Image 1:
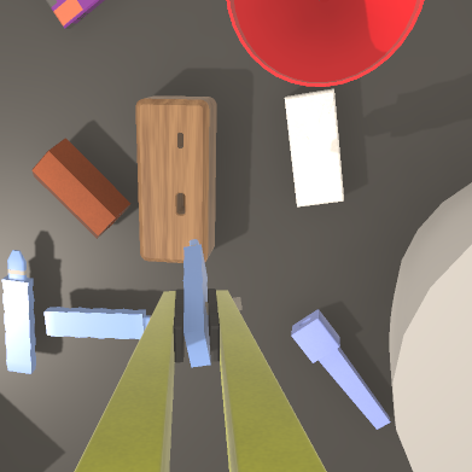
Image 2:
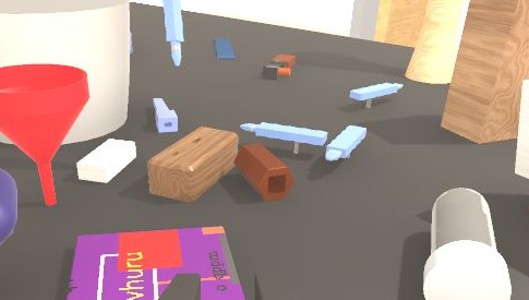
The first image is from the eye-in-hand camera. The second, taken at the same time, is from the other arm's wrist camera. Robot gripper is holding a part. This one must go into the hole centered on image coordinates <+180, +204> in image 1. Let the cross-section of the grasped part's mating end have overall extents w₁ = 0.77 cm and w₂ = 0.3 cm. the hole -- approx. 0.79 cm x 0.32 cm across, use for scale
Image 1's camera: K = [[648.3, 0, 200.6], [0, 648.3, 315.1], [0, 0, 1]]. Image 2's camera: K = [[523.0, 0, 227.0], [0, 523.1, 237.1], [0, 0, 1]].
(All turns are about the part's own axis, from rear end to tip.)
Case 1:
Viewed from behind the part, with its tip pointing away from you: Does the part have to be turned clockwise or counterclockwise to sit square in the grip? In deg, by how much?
clockwise, 9 degrees
